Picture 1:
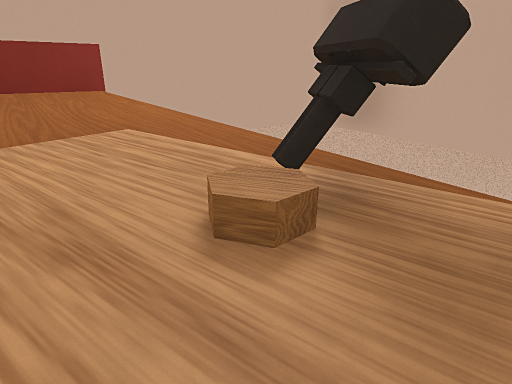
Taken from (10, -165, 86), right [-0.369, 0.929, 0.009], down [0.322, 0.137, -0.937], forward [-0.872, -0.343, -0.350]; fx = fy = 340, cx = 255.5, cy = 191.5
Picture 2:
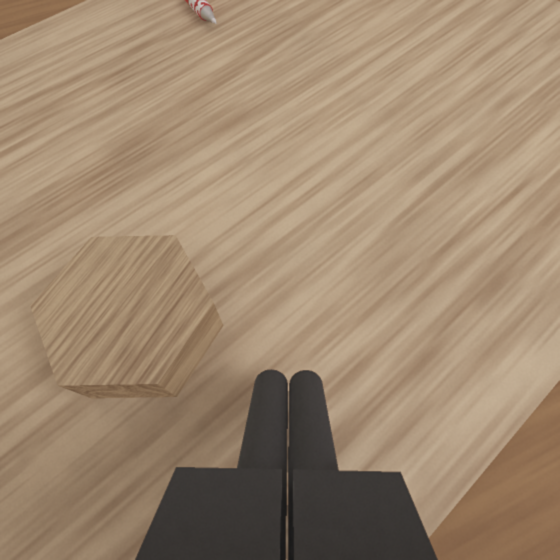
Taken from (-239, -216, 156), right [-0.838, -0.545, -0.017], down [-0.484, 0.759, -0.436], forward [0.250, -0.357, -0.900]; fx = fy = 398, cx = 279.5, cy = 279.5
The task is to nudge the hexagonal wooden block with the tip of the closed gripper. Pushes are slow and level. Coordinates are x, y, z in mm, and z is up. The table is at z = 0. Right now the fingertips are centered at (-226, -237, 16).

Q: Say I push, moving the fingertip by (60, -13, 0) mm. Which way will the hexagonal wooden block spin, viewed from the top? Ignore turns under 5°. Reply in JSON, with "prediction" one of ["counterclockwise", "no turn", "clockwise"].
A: {"prediction": "counterclockwise"}

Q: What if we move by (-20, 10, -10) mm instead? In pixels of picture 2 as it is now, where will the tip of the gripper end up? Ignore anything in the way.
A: (322, 456)
